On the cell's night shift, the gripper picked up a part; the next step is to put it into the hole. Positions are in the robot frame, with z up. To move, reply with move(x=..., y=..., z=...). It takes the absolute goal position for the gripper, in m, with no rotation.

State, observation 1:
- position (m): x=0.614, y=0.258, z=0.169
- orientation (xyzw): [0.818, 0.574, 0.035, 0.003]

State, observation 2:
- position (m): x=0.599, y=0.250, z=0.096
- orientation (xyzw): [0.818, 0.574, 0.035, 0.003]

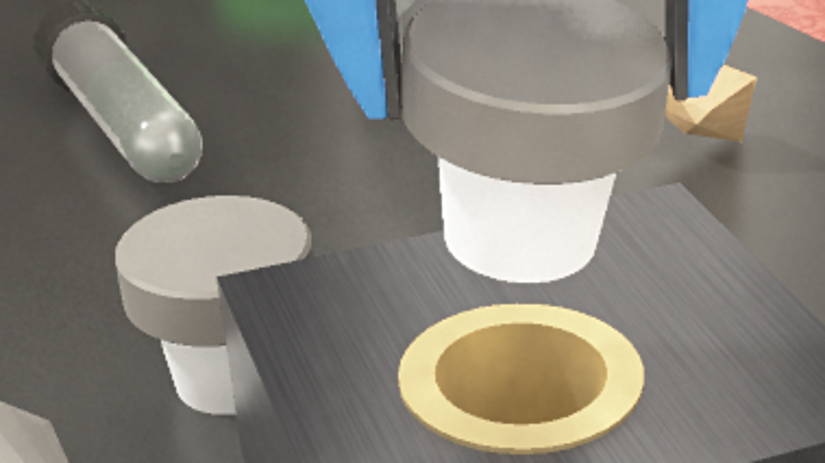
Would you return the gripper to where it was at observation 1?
move(x=0.614, y=0.258, z=0.169)
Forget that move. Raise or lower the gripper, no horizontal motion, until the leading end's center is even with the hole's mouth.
move(x=0.599, y=0.250, z=0.070)
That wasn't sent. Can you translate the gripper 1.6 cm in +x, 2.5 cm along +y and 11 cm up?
move(x=0.615, y=0.275, z=0.206)
